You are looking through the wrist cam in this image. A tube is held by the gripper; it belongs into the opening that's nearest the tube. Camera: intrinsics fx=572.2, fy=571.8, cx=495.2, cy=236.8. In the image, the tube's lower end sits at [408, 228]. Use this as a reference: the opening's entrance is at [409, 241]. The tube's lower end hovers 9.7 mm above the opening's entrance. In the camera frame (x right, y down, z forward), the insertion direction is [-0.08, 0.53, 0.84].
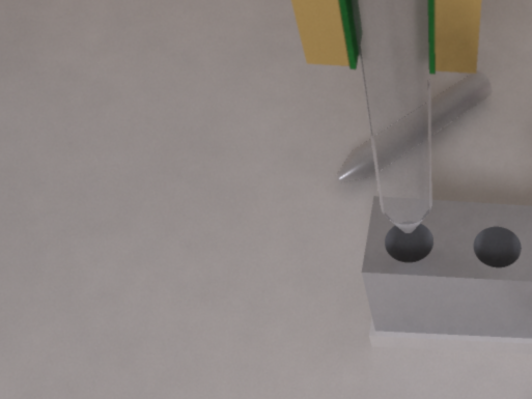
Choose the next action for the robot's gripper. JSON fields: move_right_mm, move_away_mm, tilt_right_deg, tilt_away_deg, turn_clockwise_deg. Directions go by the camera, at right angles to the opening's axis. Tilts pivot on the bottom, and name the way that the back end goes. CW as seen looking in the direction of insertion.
{"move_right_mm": 0.0, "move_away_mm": 0.1, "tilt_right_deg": 0, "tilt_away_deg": 0, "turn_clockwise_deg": 0}
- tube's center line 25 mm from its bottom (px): [405, 187]
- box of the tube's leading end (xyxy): [402, 223, 414, 233]
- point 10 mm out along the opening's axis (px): [408, 227]
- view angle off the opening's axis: 32 degrees
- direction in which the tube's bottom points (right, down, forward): [-0.09, 0.53, 0.84]
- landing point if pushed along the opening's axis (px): [409, 241]
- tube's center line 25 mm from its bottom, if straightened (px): [404, 187]
